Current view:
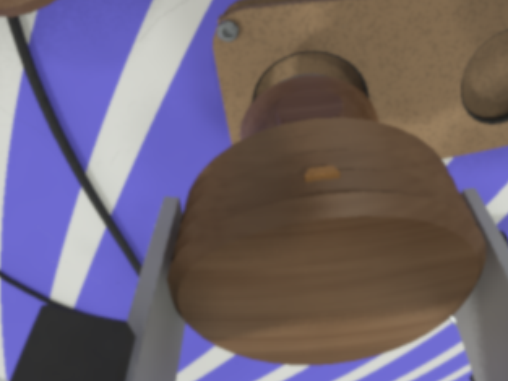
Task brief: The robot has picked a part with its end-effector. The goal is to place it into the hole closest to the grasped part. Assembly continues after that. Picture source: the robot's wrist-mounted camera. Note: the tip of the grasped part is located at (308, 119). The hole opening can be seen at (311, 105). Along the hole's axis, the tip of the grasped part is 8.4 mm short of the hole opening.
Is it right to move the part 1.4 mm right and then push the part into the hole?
Yes. It's already straight, so go ahead.
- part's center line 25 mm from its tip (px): (315, 177)
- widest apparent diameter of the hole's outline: 112 px
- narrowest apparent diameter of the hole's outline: 95 px
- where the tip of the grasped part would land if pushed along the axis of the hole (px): (306, 104)
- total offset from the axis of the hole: 1.5 mm
